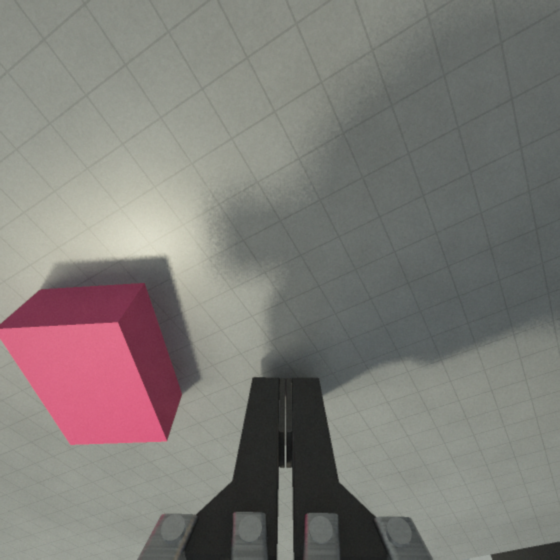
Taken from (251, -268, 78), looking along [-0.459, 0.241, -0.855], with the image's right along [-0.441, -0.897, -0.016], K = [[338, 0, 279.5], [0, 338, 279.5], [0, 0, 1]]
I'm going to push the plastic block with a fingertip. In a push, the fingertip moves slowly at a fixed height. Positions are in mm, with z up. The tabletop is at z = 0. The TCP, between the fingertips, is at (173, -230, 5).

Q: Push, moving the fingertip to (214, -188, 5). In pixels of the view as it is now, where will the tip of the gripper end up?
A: (92, 351)

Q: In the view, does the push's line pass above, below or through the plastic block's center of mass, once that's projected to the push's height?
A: Through it

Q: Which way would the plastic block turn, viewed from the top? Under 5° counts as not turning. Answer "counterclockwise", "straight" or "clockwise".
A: straight
